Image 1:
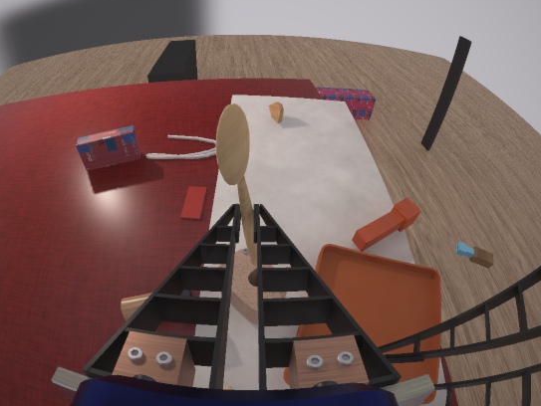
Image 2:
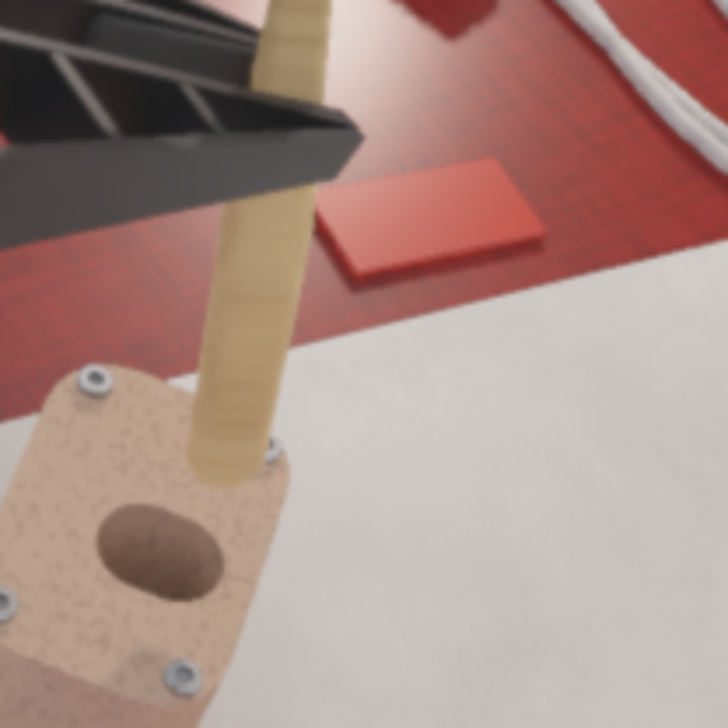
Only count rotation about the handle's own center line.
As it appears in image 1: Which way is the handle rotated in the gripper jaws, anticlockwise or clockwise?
Clockwise

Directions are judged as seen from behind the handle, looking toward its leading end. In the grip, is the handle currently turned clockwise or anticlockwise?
Clockwise

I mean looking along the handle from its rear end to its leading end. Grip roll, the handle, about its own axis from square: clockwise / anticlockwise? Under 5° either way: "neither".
Clockwise
